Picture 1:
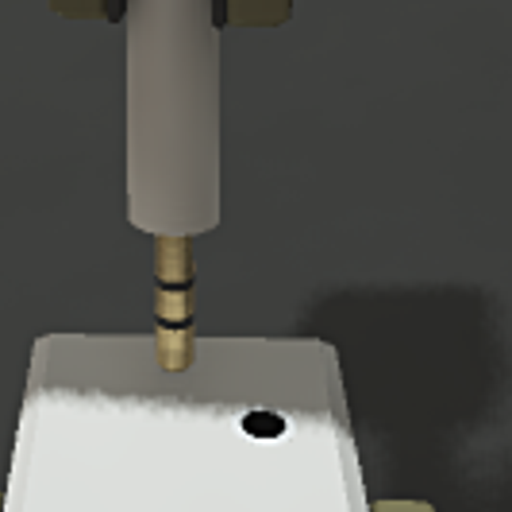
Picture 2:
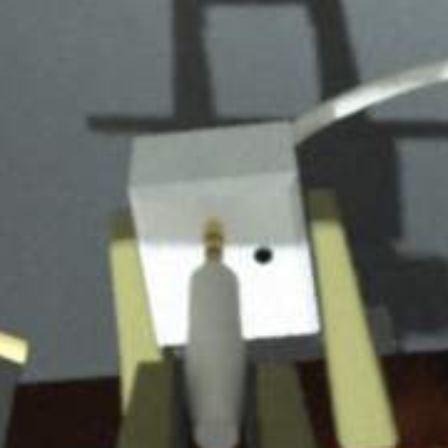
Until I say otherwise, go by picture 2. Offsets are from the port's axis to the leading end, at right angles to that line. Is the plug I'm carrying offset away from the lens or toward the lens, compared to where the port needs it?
It's offset toward the lens.

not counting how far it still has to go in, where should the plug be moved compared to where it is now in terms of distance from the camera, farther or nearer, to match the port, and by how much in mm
farther, 6.9 mm

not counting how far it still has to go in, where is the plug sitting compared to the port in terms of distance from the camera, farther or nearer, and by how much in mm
nearer, 6.9 mm

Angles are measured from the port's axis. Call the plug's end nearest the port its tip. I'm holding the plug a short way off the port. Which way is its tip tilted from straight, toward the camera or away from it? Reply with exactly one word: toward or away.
away

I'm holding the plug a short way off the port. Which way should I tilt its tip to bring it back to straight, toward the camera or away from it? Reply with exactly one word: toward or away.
toward

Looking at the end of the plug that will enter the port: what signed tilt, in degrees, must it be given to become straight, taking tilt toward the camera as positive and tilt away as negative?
3°

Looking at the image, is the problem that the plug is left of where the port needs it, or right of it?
It's left of it.
